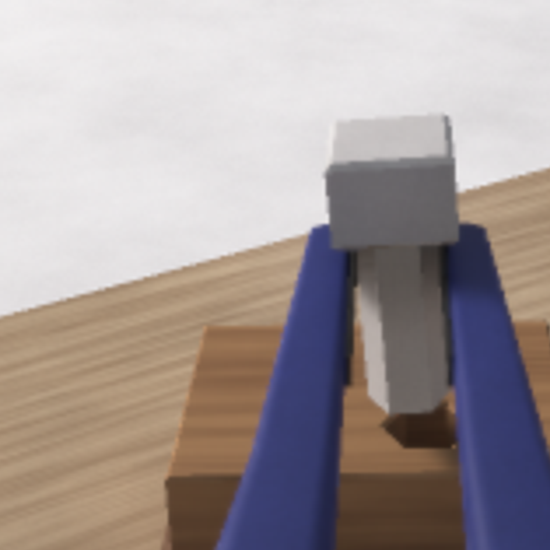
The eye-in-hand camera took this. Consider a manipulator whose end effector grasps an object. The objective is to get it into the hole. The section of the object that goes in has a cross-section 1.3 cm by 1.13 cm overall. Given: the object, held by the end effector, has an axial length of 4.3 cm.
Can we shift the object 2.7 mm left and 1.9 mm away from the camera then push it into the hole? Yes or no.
No. That move goes the wrong way. Swing the object's upper end 3° right, pivoting on its tip. Move the object 2.7 mm right and 1.9 mm away from the camera. Then guide it straight in.
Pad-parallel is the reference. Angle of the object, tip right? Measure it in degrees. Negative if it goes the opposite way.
4
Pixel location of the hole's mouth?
(427, 424)
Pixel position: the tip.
(409, 393)
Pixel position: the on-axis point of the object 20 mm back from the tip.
(400, 280)
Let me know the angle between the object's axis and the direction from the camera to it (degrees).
57
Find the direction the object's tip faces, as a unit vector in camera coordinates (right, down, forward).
[0.07, 0.92, 0.39]
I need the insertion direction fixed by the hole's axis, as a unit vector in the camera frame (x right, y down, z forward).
[0.01, 0.92, 0.39]
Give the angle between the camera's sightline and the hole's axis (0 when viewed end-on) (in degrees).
56
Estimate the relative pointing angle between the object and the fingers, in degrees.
90
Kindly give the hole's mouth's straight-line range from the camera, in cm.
22.1 cm
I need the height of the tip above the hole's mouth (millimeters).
7.0
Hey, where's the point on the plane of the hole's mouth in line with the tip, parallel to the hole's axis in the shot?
(410, 430)
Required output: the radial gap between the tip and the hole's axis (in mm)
3.3
